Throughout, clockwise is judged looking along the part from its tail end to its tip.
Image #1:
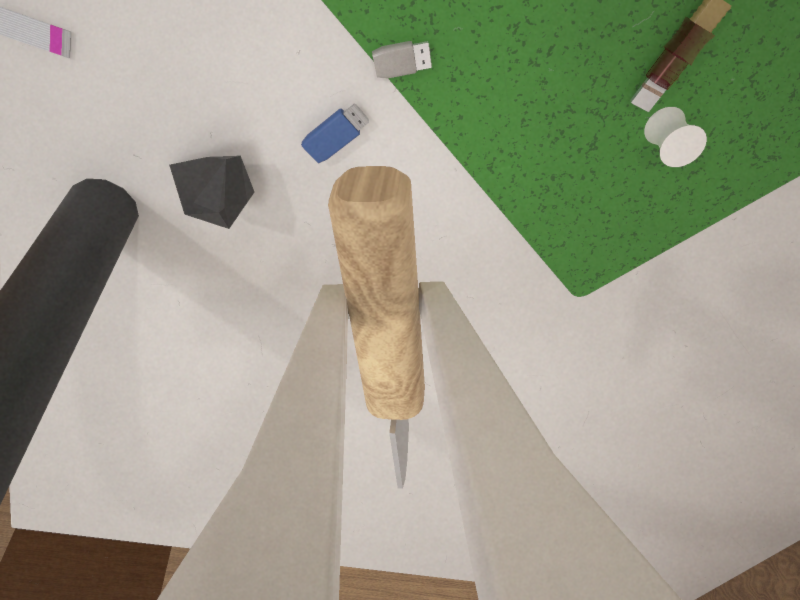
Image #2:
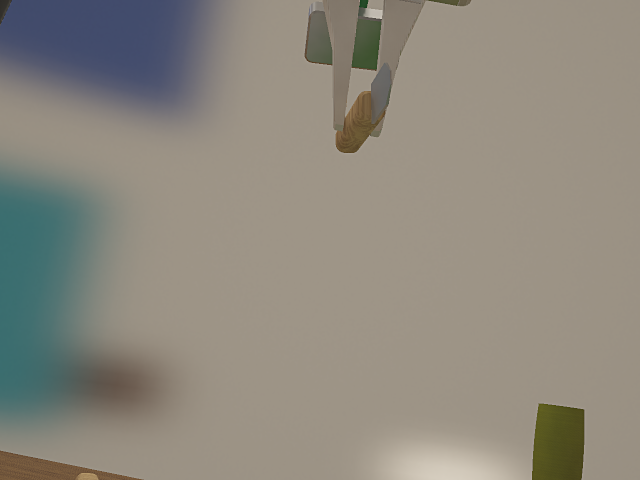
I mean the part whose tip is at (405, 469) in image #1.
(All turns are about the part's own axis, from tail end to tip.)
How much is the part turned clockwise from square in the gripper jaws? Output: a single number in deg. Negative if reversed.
9
